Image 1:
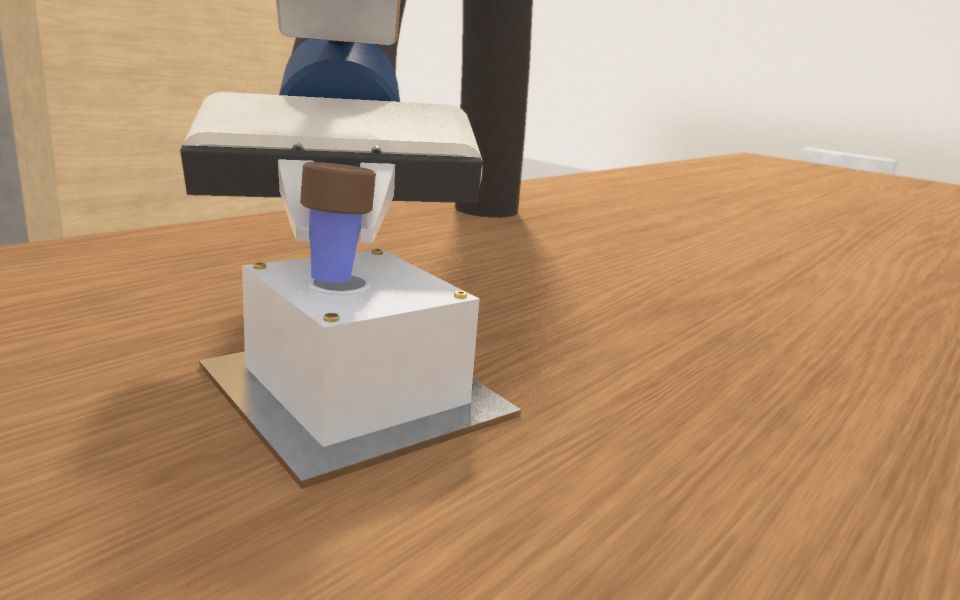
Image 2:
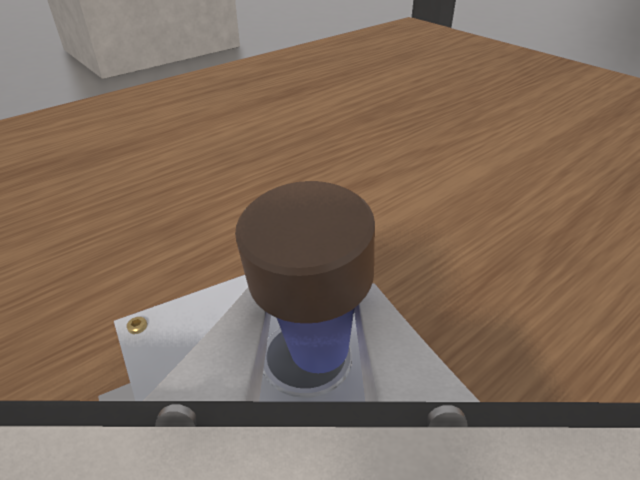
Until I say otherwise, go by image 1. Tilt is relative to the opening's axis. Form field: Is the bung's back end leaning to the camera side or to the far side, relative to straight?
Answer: The back end leans 4° to the far side.

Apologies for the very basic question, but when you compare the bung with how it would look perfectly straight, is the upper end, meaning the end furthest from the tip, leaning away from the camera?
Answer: Yes

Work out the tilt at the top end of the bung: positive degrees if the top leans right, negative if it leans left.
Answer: +4°

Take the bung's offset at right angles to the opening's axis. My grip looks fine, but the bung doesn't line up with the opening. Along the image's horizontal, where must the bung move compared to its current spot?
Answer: To the right of it.

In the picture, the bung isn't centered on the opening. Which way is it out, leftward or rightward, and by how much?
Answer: Leftward, 3.5 mm
